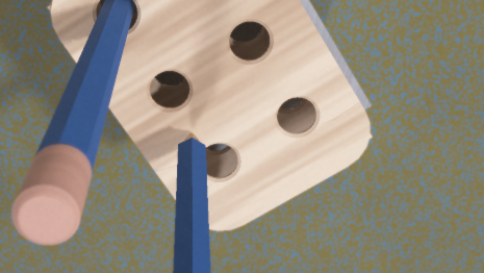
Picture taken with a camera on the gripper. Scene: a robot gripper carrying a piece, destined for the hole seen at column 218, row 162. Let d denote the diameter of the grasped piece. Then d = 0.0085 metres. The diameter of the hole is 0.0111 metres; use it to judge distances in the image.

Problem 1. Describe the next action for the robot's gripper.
Swing the piece's rear end 3° nearer to the camera, pivoting on its leading end. Move the piece 7 mm to the right and 10 mm further from the camera. Then push it straight in.
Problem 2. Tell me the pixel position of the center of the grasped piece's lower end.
(191, 133)
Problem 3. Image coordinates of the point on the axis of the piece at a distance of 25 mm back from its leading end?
(191, 178)
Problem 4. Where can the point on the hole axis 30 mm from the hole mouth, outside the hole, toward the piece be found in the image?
(225, 215)
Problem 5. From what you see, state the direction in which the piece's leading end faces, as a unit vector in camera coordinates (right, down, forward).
[0.00, -0.37, 0.93]
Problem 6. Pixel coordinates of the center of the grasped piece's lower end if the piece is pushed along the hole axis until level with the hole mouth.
(191, 131)
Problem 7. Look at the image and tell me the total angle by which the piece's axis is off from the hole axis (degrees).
3
